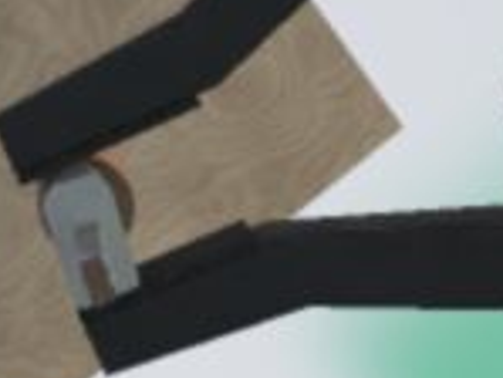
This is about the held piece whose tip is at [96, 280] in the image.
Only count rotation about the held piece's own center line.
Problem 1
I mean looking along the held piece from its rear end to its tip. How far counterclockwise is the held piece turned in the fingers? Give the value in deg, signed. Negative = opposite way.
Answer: 7
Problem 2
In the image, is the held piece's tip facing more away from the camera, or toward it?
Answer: toward
